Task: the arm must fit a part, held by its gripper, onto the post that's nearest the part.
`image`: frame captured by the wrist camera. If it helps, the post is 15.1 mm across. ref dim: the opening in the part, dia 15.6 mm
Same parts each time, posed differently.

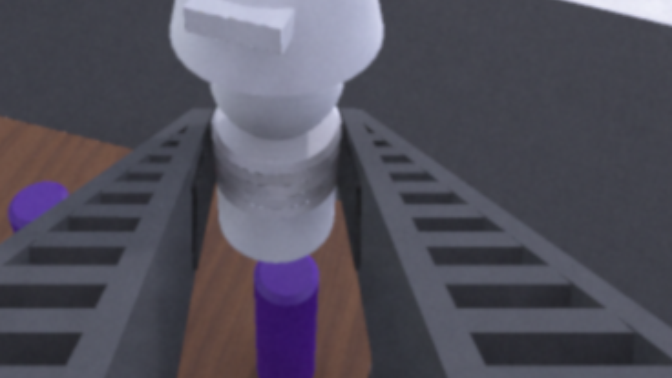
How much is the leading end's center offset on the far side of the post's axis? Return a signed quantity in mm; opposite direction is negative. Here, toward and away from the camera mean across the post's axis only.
0

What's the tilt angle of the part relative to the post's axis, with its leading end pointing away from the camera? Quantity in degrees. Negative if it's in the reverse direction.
0
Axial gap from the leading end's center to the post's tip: 20 mm

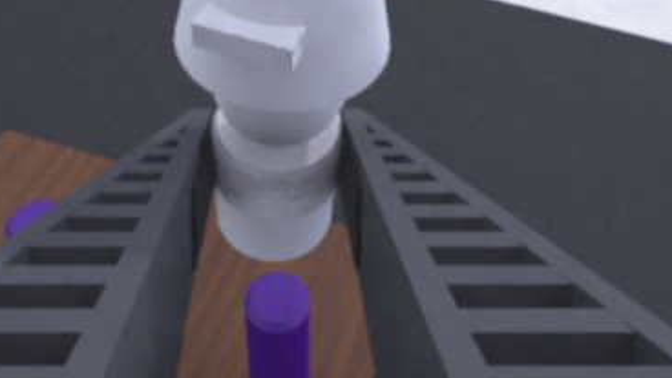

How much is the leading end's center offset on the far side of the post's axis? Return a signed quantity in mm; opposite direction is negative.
5

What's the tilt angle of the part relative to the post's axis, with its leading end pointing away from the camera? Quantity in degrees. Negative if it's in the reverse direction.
5
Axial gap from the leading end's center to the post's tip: 23 mm

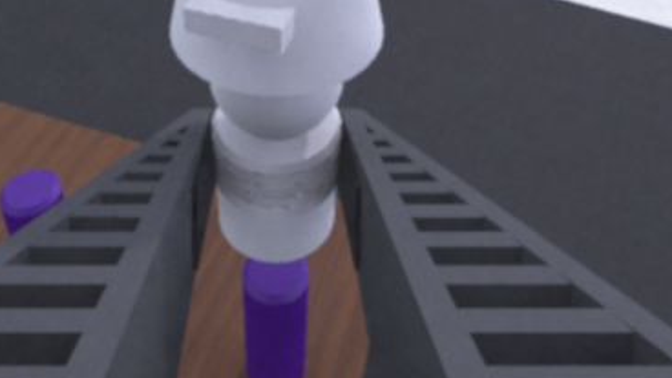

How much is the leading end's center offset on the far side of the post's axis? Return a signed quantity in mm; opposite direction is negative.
2

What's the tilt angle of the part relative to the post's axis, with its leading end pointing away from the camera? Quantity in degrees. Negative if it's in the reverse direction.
0
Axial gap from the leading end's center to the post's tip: 16 mm

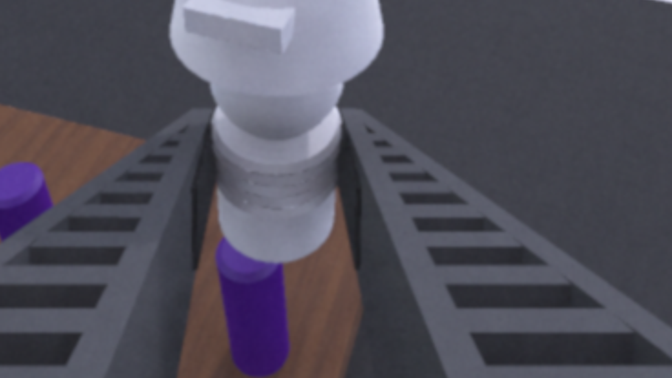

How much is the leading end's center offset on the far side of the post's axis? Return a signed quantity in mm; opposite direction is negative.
-2

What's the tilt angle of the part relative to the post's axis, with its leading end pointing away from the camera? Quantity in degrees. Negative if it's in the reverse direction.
0
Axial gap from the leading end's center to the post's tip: 14 mm

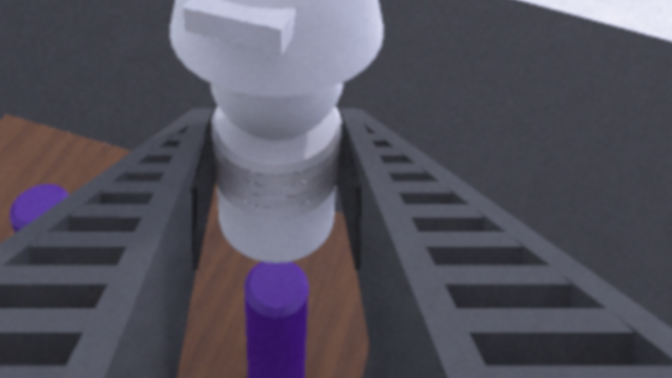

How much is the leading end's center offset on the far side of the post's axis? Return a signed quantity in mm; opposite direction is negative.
0

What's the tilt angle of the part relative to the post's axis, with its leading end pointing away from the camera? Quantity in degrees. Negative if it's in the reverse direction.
0
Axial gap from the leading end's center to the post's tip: 25 mm

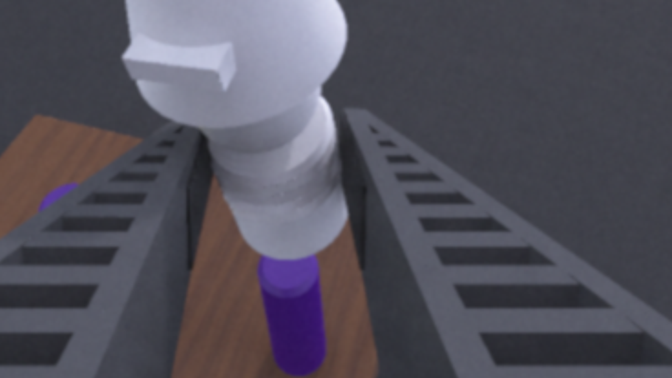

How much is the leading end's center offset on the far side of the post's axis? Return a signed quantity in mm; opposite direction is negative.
-5

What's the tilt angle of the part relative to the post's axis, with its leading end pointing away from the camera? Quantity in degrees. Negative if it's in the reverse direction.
2
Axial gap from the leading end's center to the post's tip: 29 mm

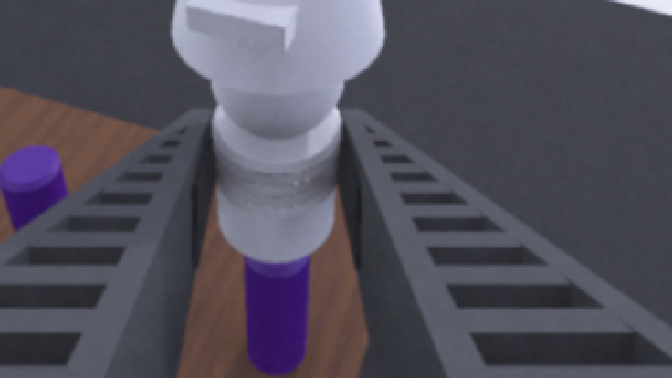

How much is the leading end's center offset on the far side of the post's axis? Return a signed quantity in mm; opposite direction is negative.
0

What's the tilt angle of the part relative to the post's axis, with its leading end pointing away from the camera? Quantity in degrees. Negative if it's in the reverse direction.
0
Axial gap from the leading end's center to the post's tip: 10 mm

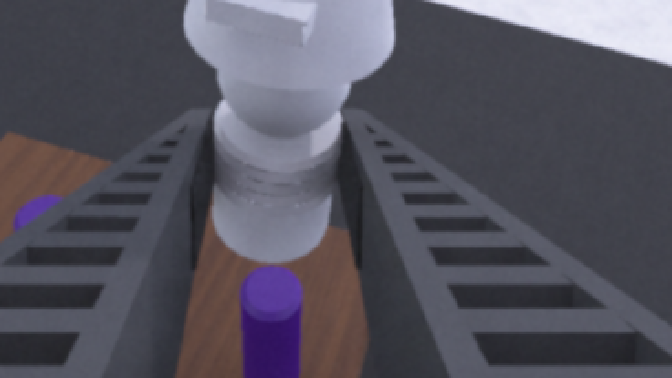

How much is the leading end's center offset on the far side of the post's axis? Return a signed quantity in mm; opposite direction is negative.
-4

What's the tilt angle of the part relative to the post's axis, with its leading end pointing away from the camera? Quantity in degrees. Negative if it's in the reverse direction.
1
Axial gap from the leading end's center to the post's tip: 31 mm
